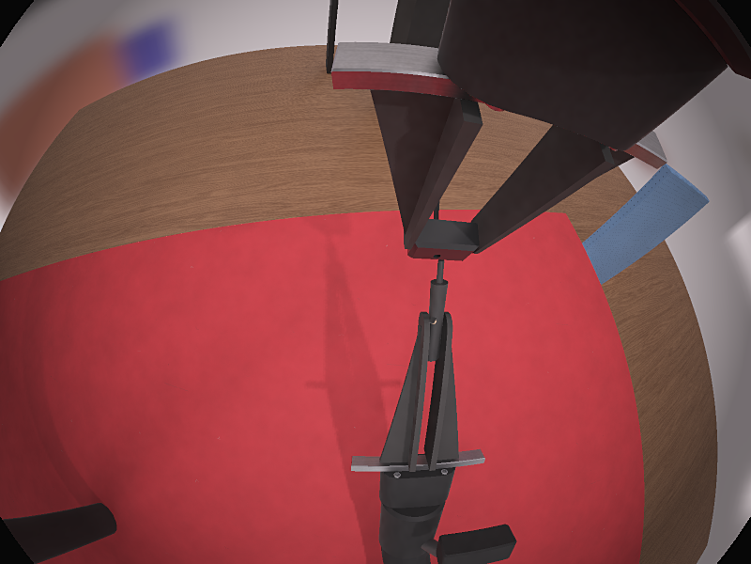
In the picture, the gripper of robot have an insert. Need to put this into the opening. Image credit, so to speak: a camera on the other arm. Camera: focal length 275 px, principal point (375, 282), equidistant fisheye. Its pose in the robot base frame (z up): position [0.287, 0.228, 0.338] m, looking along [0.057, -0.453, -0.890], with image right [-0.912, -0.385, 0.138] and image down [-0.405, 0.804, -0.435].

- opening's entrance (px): (437, 256)
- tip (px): (441, 260)
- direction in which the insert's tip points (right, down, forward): [0.03, -0.96, -0.27]
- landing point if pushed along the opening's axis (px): (440, 251)
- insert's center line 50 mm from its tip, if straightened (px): (441, 354)
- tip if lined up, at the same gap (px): (437, 264)
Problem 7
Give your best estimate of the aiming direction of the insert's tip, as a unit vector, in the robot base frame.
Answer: [0.35, -0.66, 0.66]
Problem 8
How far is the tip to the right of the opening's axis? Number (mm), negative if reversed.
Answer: 2.3
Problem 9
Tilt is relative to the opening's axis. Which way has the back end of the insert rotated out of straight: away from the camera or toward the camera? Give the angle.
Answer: Away from the camera, 27°
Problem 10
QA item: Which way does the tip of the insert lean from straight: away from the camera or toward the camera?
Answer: The tip leans 27° toward the camera.
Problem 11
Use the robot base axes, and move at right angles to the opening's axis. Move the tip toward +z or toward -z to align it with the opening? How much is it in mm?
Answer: -z, 8.6 mm
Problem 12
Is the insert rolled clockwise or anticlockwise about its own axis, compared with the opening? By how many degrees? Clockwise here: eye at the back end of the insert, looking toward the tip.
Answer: Can't tell exactly from this view: somewhere between 12° clockwise and 35° anticlockwise. A closer look or another angle would help.
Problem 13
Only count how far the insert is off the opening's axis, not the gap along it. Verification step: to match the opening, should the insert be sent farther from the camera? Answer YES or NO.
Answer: YES
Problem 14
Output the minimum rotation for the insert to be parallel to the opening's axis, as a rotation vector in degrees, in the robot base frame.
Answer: [26, 10, -4]
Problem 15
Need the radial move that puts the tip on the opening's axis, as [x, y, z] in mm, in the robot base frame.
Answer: [0.0, -2.3, -8.6]
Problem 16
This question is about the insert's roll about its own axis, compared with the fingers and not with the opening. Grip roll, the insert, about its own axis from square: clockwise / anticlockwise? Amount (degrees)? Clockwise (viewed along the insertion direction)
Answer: Can't tell exactly from this view: somewhere between 5° anticlockwise and 52° anticlockwise. A closer look or another angle would help.
